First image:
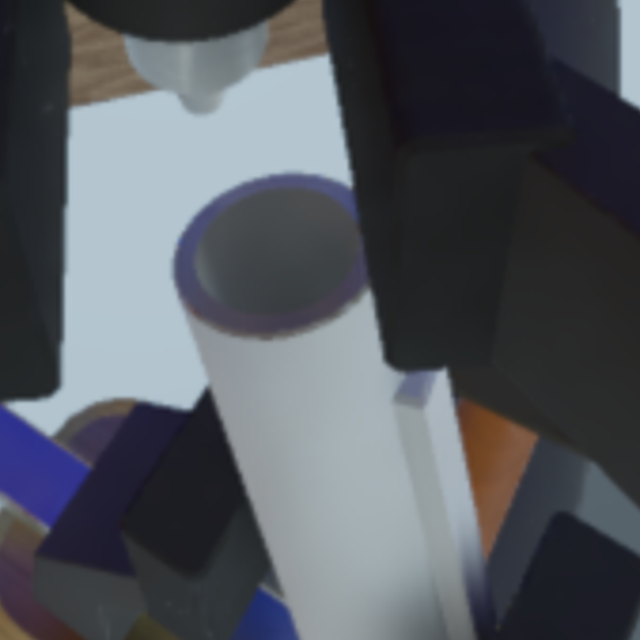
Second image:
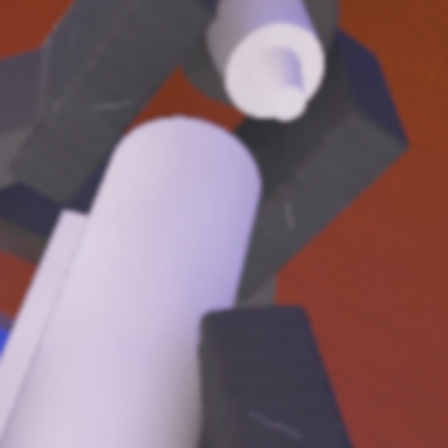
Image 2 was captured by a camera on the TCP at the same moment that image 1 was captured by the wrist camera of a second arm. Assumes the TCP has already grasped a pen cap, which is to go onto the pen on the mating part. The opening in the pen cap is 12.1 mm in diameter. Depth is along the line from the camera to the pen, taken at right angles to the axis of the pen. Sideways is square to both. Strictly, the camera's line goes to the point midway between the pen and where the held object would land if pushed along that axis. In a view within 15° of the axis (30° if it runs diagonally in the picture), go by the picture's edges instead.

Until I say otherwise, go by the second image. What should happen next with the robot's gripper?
Swing the pen cap's rear end 19 degrees to the right, pivoting on its leading end. Shift the pen cap 12.3 mm to the right and 2.9 mm nearer to the camera. Then slide it straight on.
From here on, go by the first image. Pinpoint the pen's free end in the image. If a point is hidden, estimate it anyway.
[202, 97]
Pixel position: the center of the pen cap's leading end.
[276, 247]
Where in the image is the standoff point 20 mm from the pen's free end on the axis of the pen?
[214, 223]
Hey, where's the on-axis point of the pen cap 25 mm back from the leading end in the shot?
[337, 457]
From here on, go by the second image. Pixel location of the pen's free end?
[288, 103]
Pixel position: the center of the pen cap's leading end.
[184, 182]
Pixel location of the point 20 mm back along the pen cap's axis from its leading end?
[142, 312]
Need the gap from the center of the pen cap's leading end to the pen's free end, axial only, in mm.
2.6 mm
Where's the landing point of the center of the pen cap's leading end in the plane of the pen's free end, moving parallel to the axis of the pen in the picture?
[181, 170]
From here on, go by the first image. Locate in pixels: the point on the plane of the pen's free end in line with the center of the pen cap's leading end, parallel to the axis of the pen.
[276, 230]
